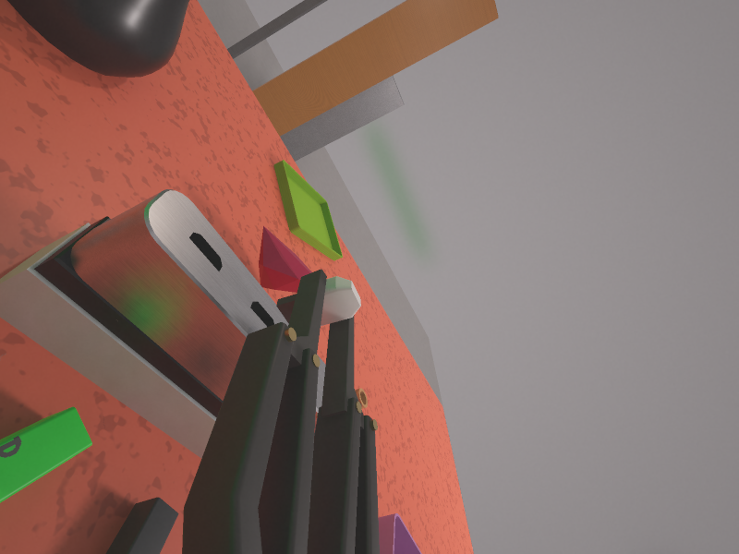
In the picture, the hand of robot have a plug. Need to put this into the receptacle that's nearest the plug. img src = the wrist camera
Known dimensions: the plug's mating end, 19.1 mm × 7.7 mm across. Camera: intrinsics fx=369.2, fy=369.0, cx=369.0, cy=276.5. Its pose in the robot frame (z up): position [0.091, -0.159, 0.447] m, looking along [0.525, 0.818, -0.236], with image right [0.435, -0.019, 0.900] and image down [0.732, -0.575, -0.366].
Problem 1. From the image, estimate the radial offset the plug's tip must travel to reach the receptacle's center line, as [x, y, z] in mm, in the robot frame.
[-2.5, 2.4, 0.0]

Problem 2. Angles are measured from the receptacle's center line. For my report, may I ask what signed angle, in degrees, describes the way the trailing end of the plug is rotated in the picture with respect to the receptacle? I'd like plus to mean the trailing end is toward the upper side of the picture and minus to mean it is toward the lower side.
-5°

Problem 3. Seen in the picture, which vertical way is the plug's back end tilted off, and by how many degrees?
Down, 5°

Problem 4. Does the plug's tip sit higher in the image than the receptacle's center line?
No

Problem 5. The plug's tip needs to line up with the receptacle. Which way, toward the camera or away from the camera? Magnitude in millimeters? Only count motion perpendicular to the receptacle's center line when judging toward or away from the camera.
Away, 1 mm

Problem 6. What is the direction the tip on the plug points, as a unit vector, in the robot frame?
[-0.12, 0.00, -0.99]

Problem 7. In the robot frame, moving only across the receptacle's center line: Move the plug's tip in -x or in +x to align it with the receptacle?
-x

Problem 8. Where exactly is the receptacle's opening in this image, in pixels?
(264, 315)

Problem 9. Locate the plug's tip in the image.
(286, 313)

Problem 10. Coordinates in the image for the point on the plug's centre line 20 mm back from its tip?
(323, 303)

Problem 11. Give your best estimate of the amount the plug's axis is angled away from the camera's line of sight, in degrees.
66 degrees

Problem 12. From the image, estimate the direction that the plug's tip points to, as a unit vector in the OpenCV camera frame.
[-0.94, 0.28, 0.17]

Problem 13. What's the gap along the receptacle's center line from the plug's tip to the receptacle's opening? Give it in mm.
12 mm

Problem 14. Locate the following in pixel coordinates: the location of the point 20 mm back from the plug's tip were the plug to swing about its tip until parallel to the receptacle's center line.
(321, 299)

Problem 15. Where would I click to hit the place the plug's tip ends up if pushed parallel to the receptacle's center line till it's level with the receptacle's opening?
(265, 322)

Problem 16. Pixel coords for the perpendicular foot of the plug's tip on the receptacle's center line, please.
(284, 307)
